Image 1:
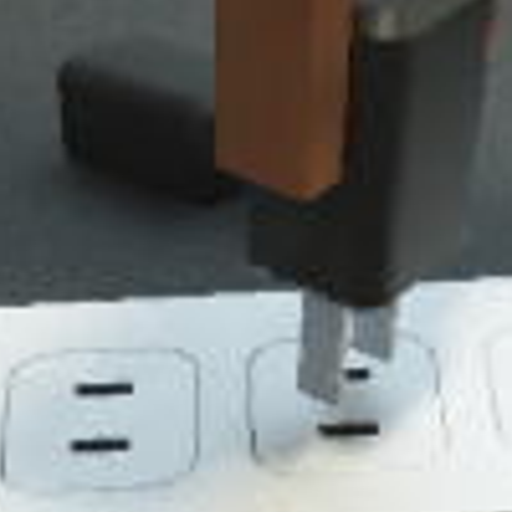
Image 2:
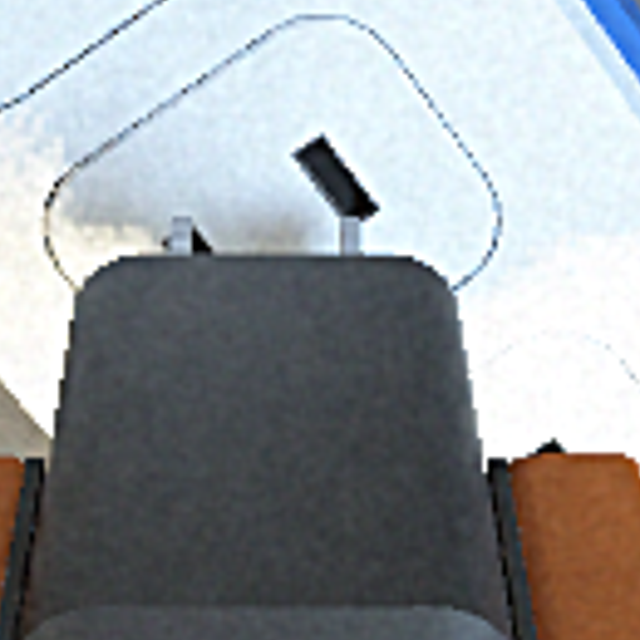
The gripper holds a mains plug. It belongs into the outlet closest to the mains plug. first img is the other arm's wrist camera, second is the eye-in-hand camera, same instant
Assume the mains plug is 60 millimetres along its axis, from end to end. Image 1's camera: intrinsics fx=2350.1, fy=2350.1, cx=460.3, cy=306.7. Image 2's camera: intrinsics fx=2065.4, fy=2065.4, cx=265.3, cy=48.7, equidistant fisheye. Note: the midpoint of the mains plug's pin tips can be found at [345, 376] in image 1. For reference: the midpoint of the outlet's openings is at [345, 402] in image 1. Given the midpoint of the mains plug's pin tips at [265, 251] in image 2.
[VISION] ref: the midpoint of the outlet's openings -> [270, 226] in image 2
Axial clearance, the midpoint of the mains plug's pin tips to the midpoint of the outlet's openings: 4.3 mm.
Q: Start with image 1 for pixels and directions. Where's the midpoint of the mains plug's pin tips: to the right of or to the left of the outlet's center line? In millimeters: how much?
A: right, 0.1 mm

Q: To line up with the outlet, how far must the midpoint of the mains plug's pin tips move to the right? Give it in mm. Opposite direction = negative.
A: -0.1
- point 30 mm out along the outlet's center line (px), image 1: [338, 209]
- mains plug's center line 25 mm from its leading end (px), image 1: [358, 216]

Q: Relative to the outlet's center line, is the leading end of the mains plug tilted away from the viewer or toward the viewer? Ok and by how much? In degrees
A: away, 1 deg
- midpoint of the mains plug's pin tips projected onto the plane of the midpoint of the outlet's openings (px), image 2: [268, 229]
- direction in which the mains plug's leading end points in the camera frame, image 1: [-0.09, 0.83, 0.55]
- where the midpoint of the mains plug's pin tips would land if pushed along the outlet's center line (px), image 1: [346, 403]
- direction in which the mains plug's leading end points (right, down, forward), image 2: [0.00, -0.38, 0.92]

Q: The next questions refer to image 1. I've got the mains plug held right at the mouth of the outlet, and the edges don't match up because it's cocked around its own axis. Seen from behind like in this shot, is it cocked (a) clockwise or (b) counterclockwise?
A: a
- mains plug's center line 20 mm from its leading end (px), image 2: [265, 390]

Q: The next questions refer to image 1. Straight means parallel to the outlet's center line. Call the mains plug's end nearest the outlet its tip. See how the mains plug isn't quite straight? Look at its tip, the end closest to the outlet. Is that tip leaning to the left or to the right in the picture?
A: Left

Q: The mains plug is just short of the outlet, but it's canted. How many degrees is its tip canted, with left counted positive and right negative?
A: +5°

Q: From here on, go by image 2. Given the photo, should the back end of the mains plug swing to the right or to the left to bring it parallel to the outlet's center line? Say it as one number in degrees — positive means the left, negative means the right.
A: 3

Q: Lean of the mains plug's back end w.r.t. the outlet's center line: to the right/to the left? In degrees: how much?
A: right, 3 deg
